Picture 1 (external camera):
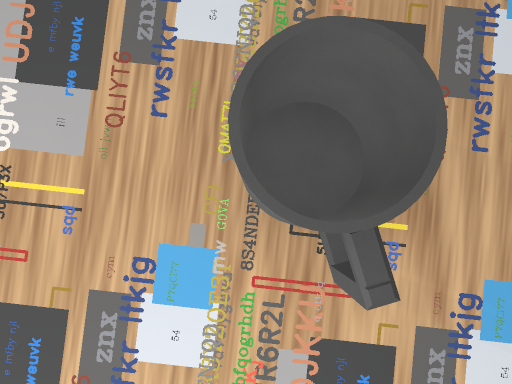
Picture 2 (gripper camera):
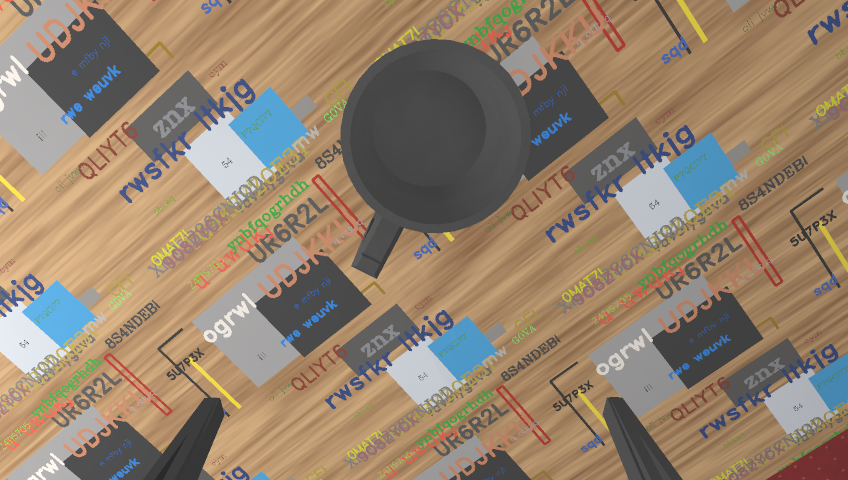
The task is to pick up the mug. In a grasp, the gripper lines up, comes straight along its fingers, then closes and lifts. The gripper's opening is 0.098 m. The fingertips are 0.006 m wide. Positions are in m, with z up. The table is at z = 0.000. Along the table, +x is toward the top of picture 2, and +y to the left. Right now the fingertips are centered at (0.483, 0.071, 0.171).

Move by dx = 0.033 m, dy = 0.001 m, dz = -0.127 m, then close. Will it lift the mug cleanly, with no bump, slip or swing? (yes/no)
yes

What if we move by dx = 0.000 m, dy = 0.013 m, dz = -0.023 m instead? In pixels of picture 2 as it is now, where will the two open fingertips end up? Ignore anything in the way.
(205, 363) and (532, 363)

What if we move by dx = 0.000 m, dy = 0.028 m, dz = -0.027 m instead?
(163, 356) and (482, 356)

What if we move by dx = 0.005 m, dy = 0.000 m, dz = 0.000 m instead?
(220, 387) and (606, 386)

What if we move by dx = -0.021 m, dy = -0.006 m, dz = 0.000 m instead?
(253, 475) and (619, 474)

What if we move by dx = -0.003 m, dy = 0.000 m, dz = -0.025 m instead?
(254, 368) and (574, 368)

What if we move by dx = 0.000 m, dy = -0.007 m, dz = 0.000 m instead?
(251, 406) and (632, 405)
